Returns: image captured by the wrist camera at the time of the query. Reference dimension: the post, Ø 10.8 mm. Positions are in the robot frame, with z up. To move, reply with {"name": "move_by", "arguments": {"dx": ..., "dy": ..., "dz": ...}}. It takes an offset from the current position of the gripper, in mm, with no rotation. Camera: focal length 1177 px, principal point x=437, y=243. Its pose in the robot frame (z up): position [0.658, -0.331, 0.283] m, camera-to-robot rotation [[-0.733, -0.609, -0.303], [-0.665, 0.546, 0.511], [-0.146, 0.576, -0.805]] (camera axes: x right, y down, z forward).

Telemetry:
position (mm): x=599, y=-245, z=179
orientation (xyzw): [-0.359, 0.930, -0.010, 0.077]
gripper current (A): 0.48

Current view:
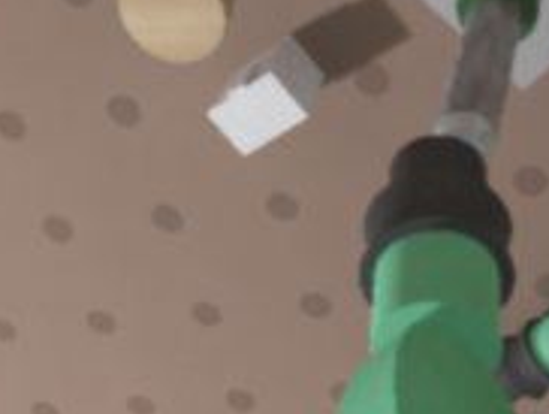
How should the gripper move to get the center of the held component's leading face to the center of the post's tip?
{"name": "move_by", "arguments": {"dx": -2, "dy": -1, "dz": -10}}
